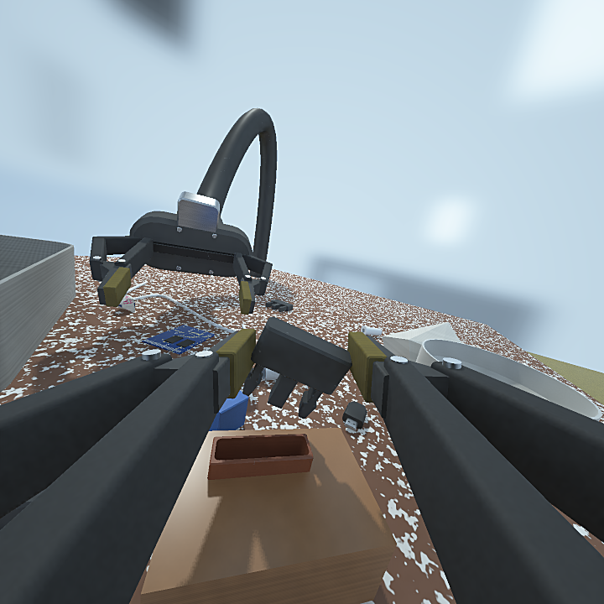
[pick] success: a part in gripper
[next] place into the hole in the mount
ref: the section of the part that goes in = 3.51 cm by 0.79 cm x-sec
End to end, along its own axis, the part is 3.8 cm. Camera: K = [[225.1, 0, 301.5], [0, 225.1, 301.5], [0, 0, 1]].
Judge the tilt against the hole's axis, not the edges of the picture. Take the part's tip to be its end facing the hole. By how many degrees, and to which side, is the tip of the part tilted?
14.7° to the left
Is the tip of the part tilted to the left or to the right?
The tip is tilted to the left.
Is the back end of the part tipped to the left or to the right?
right
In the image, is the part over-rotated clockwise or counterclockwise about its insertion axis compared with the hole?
clockwise
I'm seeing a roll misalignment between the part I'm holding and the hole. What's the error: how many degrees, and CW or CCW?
14.8° CW
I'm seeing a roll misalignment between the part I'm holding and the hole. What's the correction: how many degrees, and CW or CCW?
14.8° CCW
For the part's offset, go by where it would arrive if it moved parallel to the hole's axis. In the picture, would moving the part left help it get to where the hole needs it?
Yes
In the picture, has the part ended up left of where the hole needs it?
No
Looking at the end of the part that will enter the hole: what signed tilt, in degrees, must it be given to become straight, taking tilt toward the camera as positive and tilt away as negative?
9.7°
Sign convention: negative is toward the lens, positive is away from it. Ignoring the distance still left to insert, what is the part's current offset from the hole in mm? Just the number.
19.0
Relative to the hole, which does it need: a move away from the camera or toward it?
toward
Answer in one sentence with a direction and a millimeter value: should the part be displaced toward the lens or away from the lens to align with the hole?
It should be displaced 19.0 mm toward the lens.
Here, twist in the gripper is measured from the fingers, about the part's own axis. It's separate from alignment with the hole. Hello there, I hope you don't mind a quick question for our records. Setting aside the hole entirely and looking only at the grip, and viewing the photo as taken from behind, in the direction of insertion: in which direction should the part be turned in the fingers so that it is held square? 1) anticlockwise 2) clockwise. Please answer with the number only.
1
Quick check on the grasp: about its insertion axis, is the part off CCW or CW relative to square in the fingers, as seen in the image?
CW
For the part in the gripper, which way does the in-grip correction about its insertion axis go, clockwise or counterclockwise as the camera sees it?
counterclockwise
